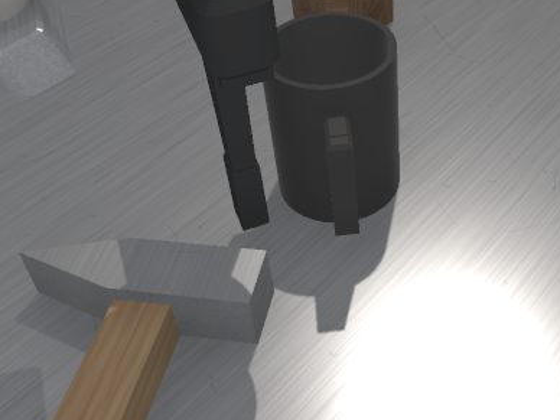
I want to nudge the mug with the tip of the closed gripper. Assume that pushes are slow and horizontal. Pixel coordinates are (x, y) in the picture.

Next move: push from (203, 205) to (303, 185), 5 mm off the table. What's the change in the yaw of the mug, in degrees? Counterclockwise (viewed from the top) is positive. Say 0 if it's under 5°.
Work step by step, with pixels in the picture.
In the picture, it goes mostly right.
The center of mass is at (335, 133). Projected to the push's height, it's at (339, 179).
The push's line passes through the center of mass.
Pushing right, through the center of mass, slides it with almost no turn.
Answer: 0
